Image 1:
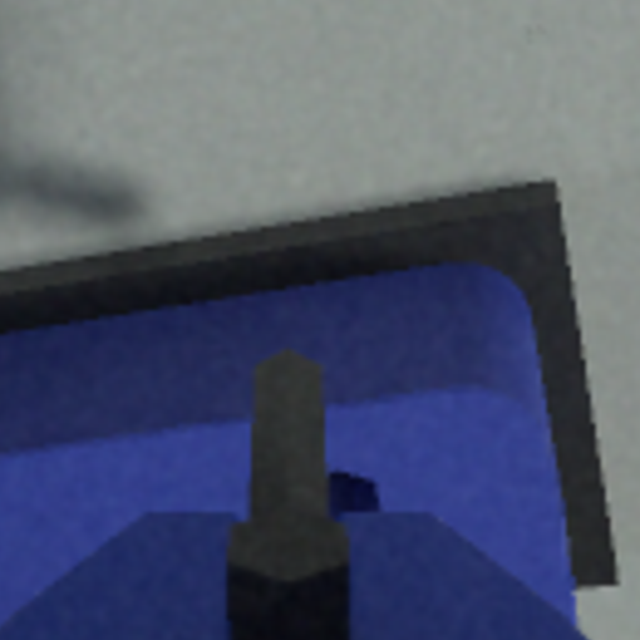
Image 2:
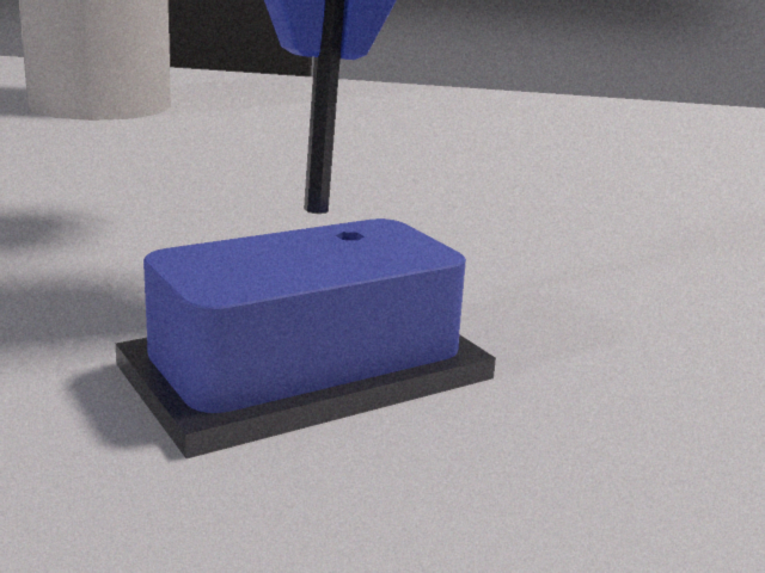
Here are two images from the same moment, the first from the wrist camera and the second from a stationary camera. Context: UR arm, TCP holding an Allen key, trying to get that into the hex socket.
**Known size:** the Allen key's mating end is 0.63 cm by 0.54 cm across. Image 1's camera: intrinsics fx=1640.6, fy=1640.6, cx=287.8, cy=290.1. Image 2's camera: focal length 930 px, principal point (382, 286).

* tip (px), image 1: (288, 380)
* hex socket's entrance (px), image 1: (344, 502)
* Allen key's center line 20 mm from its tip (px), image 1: (288, 506)
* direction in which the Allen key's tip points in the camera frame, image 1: [0.00, -0.39, 0.92]
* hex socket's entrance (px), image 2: (350, 236)
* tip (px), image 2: (315, 211)
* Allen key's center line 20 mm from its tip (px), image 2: (321, 130)
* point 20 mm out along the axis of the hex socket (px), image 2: (353, 152)
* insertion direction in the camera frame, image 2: [-0.05, 0.93, 0.37]
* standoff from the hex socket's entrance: 2.1 mm
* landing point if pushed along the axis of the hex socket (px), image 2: (315, 220)
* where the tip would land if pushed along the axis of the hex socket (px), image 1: (290, 367)
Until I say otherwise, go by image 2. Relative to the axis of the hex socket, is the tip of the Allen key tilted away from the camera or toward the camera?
toward
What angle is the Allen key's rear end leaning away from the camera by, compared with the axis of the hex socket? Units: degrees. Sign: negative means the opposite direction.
6
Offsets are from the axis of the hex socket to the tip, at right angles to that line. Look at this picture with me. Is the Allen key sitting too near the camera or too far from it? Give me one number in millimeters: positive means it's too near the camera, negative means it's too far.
-11.4 mm
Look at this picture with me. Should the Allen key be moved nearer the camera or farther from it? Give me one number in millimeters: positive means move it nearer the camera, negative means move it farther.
+11.4 mm
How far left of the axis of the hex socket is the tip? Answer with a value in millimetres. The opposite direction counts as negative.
8.4
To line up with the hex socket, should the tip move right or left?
right
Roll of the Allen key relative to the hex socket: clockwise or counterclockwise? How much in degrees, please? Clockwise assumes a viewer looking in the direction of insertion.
12 deg clockwise
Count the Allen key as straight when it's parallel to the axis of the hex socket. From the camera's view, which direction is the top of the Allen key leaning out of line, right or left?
Right
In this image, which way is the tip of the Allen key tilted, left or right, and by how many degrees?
Left, 3 degrees
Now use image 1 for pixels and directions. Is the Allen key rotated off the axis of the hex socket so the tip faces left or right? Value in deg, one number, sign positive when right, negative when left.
-4
